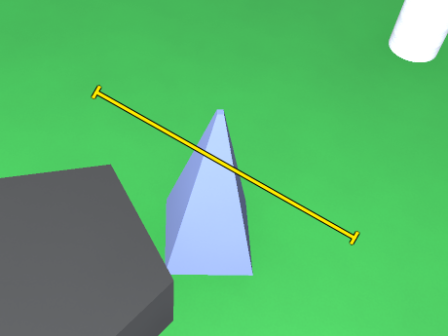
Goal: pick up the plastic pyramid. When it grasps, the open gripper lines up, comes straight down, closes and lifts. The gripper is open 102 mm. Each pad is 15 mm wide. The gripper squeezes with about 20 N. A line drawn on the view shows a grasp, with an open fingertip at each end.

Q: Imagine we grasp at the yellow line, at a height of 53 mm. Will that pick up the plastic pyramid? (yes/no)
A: yes
